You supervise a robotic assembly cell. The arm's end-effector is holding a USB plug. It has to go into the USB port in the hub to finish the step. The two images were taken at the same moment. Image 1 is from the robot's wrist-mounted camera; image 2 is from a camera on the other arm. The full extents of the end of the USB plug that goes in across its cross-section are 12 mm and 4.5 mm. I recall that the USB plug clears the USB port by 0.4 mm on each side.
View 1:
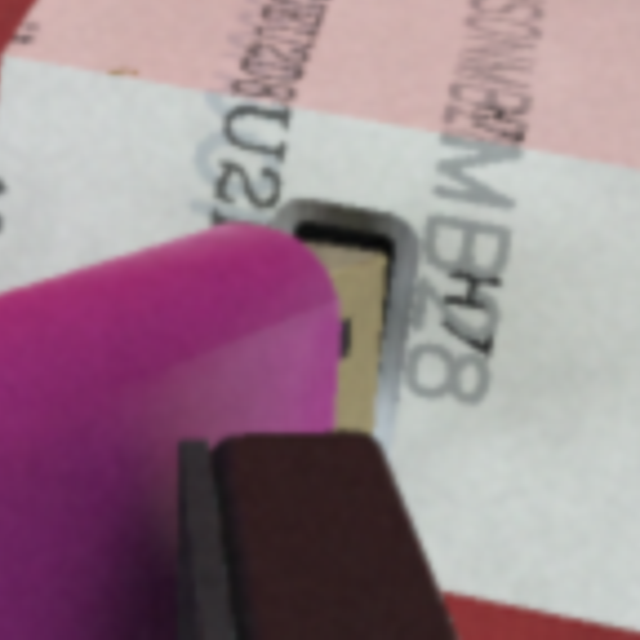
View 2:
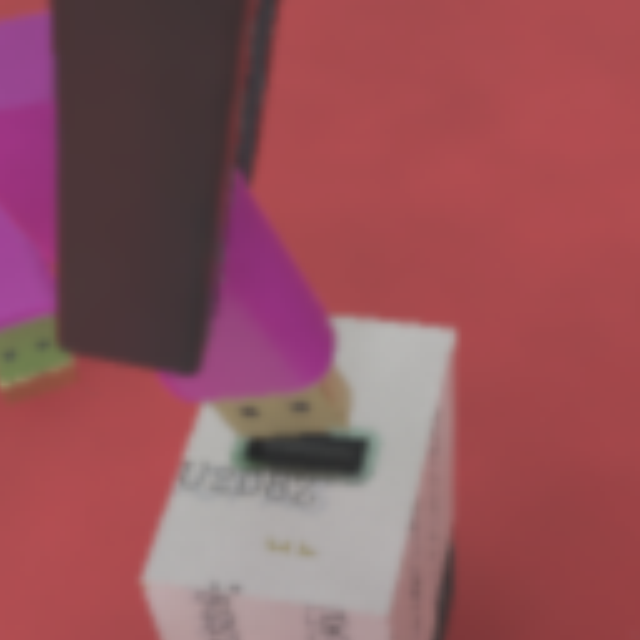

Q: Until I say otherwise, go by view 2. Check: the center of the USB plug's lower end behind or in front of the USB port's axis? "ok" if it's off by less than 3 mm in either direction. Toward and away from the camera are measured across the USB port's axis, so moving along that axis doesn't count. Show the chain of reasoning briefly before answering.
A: View 2: tip at (295, 414), USB port at (305, 449)
View 1: tip at (336, 368), USB port at (330, 343)
Let g be the gap along the axis, d the offset away from view 2's camera, and s the offset to the right in view 2
s ≈ -0.6 mm
In view 2 it looks 3.7 mm out along the axis: 0.63 g + 0.77 d = 3.7
In view 1 it looks 0.6 mm across the axis (right is positive): 0.9 d + 0.43 s = 0.6
Solving: g = 4.7 mm, d = 1.0 mm
So: ok
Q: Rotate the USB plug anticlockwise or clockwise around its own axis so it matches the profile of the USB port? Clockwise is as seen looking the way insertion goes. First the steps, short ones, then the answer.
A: Across its tip, its midline runs from (240, 419) to (352, 408)
Matched to the USB port, that would run from (240, 413) to (351, 415)
So it's rolled about 6° anticlockwise
So: clockwise
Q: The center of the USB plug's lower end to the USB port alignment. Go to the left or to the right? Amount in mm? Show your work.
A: Tip at (295, 414), USB port at (305, 449)
Gap along the axis ≈ 4.7 mm
Pushed straight in, it lands at (299, 443)
Its miss has a component of 5.5 px to the left
Scale that way ≈ 9.68 px/mm
Offset = 5.5 / 9.68 = 0.6 mm
So: 0.6 mm right
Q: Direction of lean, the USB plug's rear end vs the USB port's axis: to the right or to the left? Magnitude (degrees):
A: 16° left
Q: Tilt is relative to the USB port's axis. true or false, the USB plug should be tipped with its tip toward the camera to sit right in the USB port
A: true
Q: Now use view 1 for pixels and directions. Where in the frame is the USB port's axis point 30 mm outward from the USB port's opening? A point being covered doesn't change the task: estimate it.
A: (253, 631)
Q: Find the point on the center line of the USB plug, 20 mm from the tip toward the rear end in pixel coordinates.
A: (181, 438)
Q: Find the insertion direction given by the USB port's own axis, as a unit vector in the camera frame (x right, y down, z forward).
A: [0.22, -0.17, 0.96]
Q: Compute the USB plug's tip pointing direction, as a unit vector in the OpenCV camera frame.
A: [0.45, 0.07, 0.89]
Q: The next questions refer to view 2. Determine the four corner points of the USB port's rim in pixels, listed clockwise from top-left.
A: (252, 423), (371, 438), (361, 477), (239, 461)
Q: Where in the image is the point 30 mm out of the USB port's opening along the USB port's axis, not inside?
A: (276, 227)
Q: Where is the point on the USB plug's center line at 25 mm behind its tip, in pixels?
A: (194, 284)
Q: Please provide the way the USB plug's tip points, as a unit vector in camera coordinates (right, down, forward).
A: [0.29, 0.31, 0.91]
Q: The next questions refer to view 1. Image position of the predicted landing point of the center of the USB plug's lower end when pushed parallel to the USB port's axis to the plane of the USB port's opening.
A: (346, 330)
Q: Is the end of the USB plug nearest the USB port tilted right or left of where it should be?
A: right
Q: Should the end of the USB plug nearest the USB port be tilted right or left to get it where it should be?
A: left
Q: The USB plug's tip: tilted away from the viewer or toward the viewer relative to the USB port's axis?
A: away
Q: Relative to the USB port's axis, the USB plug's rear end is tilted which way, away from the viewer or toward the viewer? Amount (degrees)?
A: 10° toward
